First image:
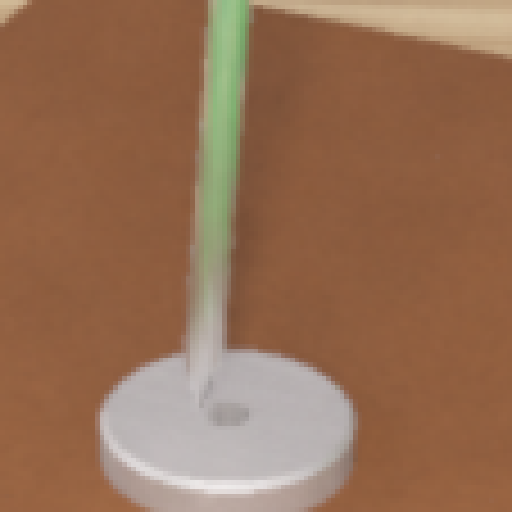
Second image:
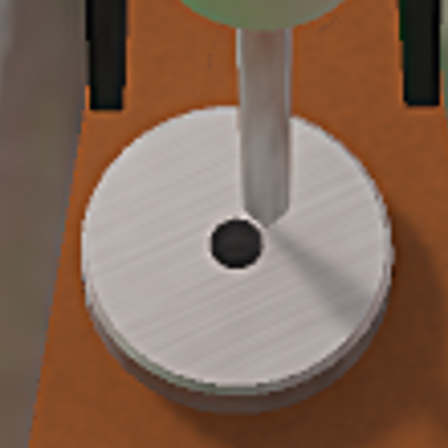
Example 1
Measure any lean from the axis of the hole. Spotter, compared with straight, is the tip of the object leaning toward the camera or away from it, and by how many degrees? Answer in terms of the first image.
Toward the camera, 3°
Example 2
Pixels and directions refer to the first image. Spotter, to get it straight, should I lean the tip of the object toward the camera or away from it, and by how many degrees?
Away from the camera, 3°
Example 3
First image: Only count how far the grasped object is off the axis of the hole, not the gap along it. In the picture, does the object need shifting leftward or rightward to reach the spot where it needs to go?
It needs shifting rightward.
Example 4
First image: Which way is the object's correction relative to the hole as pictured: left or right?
Right
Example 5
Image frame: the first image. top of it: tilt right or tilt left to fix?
left
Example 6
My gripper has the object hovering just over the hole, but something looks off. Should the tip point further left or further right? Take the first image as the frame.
Further right.
